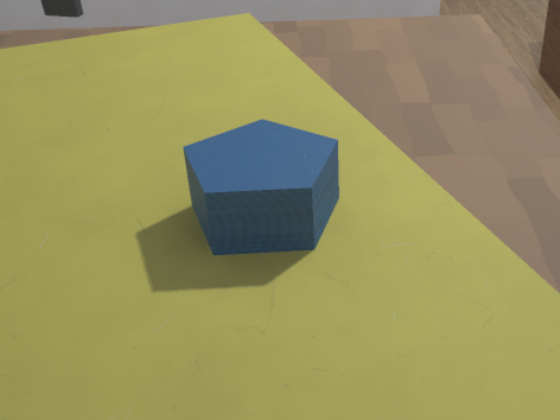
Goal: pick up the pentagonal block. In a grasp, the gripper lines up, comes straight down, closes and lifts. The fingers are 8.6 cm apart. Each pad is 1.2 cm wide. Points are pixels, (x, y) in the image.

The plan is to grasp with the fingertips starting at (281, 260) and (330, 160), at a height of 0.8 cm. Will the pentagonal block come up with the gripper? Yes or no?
Yes
